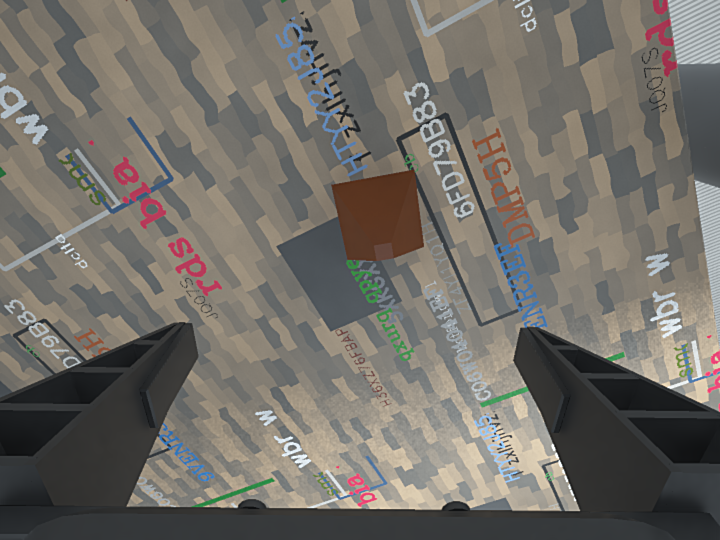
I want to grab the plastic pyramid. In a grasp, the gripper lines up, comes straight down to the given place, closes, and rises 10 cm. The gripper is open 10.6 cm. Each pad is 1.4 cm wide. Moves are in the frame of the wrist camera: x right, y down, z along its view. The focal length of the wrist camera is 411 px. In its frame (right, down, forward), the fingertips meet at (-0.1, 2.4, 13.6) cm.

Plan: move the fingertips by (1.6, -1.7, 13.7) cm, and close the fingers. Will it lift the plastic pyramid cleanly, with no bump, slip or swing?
No

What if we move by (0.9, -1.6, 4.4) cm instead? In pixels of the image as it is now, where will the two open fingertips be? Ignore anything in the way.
(257, 285) and (499, 288)

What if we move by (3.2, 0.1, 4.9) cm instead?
(309, 324) and (545, 327)
